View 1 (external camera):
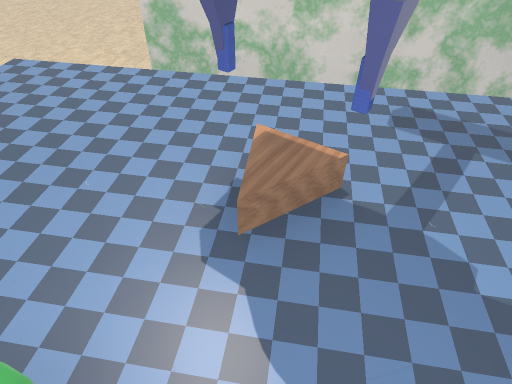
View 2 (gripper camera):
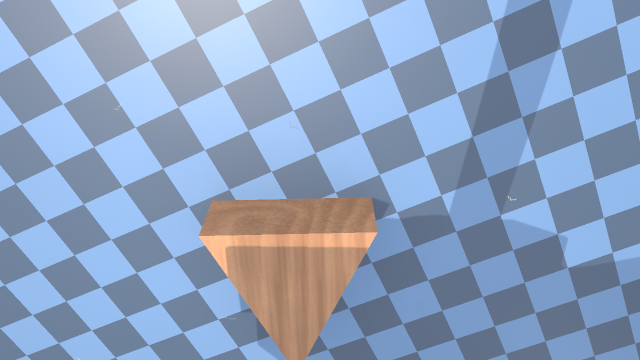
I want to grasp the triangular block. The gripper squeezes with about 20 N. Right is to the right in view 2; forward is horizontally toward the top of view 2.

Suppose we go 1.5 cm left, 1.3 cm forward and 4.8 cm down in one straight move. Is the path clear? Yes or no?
No
